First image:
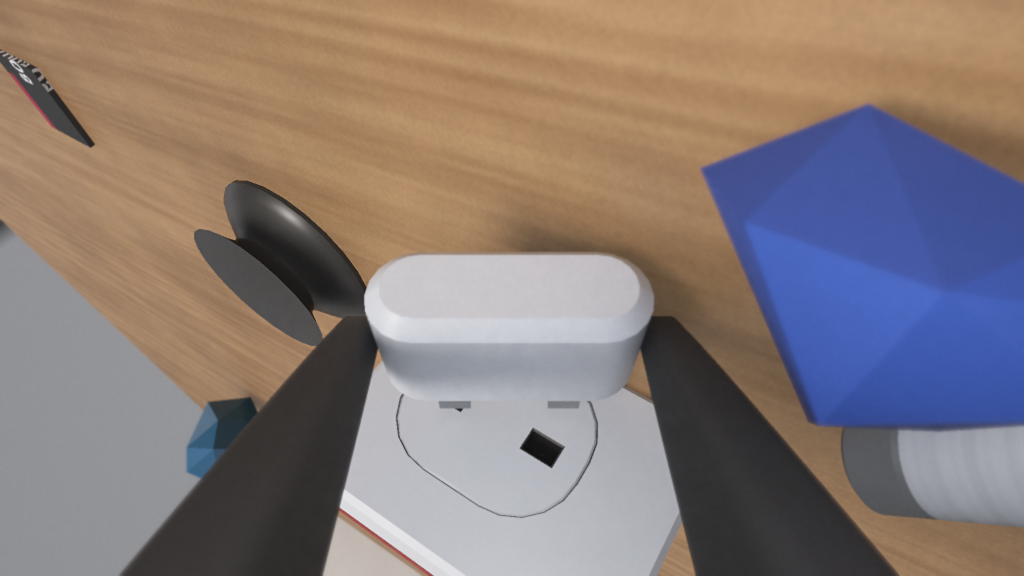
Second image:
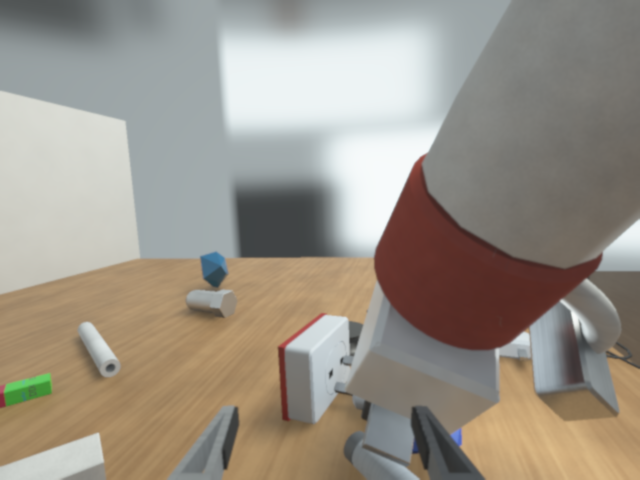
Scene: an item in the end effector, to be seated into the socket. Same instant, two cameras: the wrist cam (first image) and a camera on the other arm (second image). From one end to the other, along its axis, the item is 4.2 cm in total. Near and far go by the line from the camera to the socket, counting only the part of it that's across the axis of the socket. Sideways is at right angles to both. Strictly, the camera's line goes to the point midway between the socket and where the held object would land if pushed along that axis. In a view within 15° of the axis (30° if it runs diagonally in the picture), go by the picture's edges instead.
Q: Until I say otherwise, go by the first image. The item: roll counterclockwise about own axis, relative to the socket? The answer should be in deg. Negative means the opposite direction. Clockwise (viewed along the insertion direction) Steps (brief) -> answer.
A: Across its leading end, its midline runs from (440, 400) to (577, 400)
Matched to the socket, that would run from (453, 367) to (568, 435)
So it's rolled about 33° counterclockwise
Answer: 33

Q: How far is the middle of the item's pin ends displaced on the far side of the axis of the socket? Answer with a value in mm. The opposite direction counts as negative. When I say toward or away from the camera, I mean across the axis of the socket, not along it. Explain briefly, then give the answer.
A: The first image: leading end at (509, 400), socket at (496, 419)
The second image: leading end at (339, 373), socket at (336, 367)
Let g be the gap along the axis, d the offset away from the first image's camera, and s the offset to the right in the first image
s ≈ 2.7 mm
In the first image it looks 3.8 mm out along the axis: 0.39 g + 0.92 d - 0.02 s = 3.8
In the second image it looks 2.8 mm out along the axis: 0.94 g + 0.31 d - 0.16 s = 2.8
Solving: g = 2.4 mm, d = 3.2 mm
Answer: 3.2

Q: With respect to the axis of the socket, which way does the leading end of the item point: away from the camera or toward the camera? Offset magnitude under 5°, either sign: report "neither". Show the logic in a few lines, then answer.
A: If it were straight, the item would be seen about 24° from end-on
It's seen about 24° from end-on
Its back end leans 24 - 24 = 0°
Answer: neither

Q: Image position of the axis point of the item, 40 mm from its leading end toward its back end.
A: (509, 292)

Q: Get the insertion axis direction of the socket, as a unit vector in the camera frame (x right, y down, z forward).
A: [0.00, 0.57, 0.83]

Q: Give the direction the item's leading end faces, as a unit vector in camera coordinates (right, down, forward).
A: [0.00, 0.57, 0.83]

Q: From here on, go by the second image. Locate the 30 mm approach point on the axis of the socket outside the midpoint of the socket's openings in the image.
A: (376, 373)

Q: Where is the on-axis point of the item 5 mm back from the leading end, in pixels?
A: (346, 374)

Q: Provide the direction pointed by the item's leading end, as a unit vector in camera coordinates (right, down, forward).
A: [-0.91, -0.01, 0.41]

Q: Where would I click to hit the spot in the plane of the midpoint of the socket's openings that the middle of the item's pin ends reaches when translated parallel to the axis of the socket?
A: (336, 372)

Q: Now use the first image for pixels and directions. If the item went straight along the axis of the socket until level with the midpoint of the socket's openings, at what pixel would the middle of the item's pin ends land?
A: (509, 405)

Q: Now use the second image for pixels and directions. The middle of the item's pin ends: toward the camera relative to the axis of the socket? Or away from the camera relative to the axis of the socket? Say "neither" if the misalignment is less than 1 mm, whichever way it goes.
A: away

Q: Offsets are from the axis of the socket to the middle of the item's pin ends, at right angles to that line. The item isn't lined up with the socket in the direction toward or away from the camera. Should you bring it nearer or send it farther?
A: Nearer

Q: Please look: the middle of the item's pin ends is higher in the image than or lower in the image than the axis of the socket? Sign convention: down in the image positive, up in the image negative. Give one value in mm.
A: 3.8
